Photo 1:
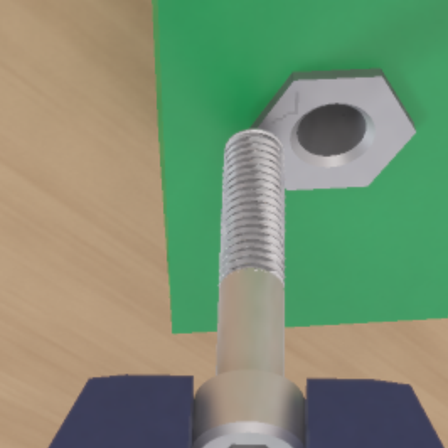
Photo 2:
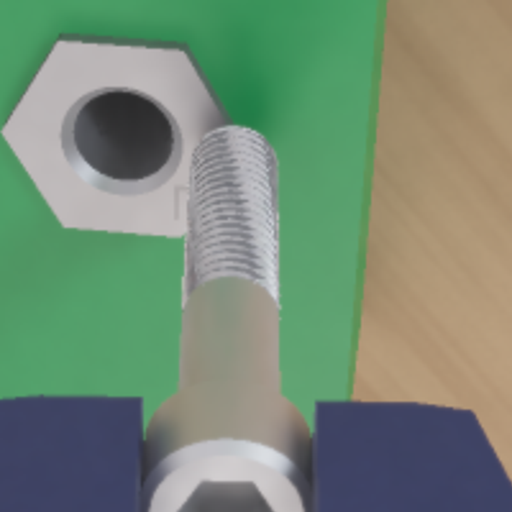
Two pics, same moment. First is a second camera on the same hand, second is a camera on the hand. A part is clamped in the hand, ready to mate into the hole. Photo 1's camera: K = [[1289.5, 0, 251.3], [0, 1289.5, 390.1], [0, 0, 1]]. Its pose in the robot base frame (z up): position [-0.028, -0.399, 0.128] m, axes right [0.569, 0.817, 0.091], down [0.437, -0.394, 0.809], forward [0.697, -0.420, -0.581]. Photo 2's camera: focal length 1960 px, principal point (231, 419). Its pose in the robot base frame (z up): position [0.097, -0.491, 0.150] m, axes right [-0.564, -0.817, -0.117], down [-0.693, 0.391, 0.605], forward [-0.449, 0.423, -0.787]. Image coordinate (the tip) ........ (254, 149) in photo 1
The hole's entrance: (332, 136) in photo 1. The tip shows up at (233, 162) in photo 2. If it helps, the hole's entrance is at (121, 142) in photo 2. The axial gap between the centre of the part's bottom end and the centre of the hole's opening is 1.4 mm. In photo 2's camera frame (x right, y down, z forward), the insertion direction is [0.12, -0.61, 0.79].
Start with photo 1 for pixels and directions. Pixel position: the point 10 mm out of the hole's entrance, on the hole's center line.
(346, 209)
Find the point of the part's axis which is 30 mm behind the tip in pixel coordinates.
(249, 399)
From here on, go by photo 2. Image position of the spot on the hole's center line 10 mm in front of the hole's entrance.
(96, 219)
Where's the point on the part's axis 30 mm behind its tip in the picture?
(228, 442)
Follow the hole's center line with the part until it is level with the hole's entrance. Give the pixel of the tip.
(236, 151)
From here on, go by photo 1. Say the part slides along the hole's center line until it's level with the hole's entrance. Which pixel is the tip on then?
(253, 139)
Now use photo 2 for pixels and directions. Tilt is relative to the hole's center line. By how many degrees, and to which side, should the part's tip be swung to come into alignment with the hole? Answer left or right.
6 degrees, right
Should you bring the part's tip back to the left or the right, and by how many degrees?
The right, 6°
